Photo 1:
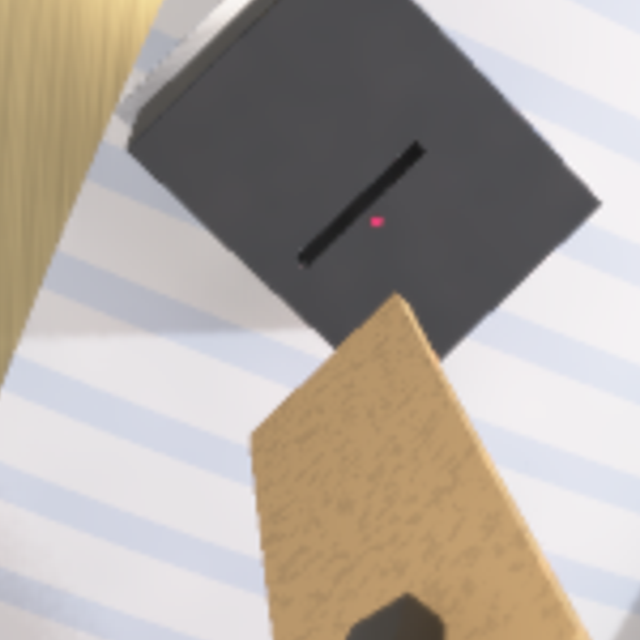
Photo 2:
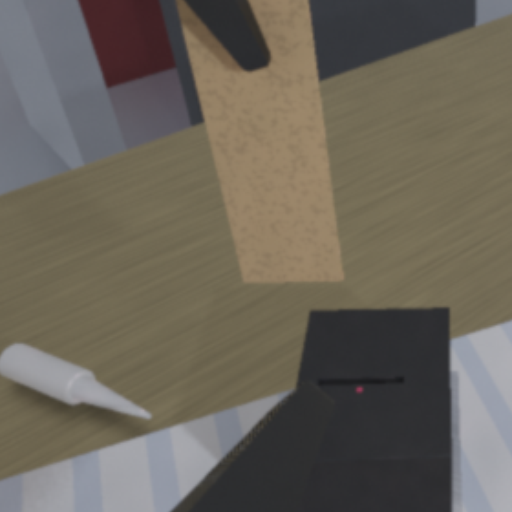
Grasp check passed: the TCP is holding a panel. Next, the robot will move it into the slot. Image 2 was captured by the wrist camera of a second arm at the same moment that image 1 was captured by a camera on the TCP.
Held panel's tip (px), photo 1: (326, 369)
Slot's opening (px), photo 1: (360, 205)
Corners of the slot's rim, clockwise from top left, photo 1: (295, 258), (415, 141), (426, 151), (306, 268)
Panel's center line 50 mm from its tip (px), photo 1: (370, 517)
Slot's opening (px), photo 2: (360, 380)
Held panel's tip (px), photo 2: (294, 279)
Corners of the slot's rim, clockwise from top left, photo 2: (318, 378), (403, 376), (403, 382), (317, 385)
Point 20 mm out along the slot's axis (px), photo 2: (356, 345)
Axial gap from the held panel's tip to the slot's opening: 54 mm
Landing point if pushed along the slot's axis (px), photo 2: (313, 384)
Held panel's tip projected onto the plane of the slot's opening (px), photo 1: (299, 272)

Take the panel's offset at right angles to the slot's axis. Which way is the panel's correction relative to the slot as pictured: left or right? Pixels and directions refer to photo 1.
Right

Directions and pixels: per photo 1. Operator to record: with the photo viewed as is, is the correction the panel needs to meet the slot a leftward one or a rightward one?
Rightward

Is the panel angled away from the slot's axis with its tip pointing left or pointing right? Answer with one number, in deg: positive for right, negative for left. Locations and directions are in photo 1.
0

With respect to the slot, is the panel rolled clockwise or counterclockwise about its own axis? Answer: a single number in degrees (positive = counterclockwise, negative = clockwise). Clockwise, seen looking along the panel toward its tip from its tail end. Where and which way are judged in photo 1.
0

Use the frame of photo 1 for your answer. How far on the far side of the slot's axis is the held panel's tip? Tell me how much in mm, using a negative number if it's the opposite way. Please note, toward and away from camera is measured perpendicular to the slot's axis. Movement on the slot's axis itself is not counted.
8

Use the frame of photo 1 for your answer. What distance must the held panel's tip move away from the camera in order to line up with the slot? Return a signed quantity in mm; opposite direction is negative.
-8
